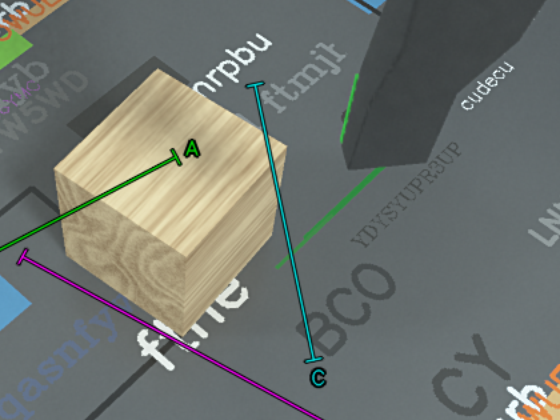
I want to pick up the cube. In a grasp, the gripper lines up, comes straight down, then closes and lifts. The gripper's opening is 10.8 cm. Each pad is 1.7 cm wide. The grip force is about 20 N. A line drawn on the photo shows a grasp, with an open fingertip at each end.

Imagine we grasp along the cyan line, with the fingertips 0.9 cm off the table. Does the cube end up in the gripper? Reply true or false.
false
